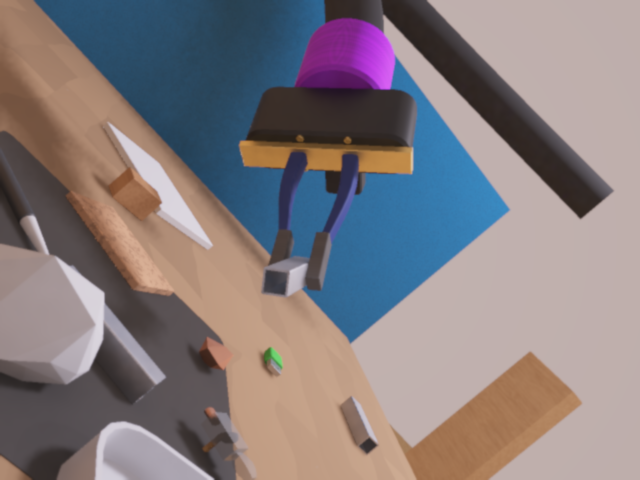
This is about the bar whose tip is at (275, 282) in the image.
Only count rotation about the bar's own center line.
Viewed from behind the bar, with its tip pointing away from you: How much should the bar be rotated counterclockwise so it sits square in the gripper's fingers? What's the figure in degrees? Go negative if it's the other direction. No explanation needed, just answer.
-4
